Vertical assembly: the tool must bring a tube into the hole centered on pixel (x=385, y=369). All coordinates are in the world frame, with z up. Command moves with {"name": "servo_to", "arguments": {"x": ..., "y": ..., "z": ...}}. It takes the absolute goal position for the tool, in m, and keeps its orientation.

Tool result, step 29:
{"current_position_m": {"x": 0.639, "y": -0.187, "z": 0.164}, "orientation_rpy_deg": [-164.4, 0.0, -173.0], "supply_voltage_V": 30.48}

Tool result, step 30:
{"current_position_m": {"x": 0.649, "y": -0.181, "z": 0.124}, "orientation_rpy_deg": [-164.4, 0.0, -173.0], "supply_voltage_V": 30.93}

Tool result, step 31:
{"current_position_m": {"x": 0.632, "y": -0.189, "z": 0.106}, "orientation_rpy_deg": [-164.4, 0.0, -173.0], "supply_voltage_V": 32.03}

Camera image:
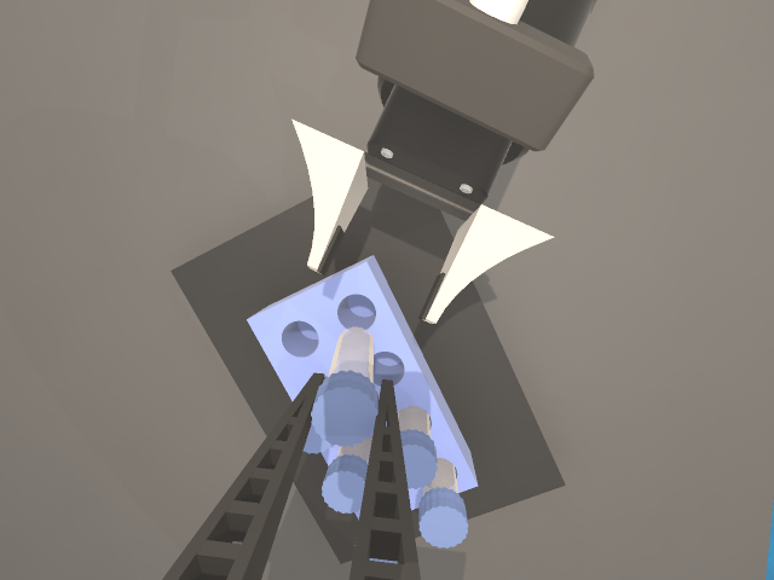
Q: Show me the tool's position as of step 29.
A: {"x": 0.639, "y": -0.187, "z": 0.164}

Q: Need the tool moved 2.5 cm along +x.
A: {"name": "servo_to", "arguments": {"x": 0.657, "y": -0.189, "z": 0.106}}

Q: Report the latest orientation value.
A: [-164.4, 0.0, -173.0]
